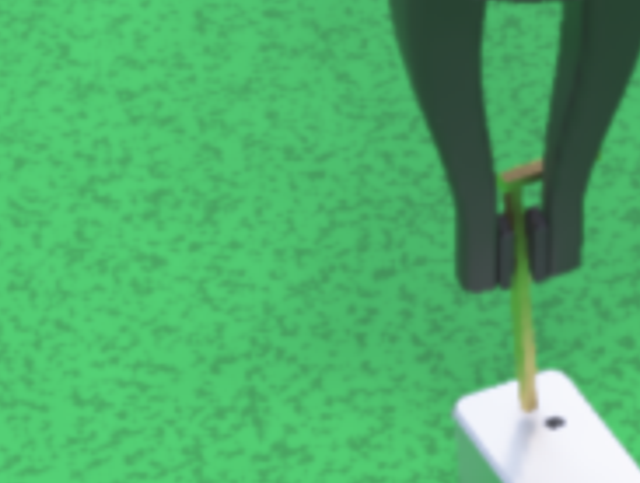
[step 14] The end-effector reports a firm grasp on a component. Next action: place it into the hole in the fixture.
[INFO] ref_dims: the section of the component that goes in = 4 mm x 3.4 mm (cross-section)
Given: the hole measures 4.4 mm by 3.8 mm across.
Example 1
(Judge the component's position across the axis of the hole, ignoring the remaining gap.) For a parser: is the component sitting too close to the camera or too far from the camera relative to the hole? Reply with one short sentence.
It is too far from the camera.
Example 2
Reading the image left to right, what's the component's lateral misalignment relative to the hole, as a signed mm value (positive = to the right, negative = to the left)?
-4 mm
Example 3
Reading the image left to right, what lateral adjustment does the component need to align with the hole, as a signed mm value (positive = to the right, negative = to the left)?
+4 mm
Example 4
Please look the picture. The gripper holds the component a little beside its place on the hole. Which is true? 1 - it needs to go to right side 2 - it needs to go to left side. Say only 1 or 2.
1
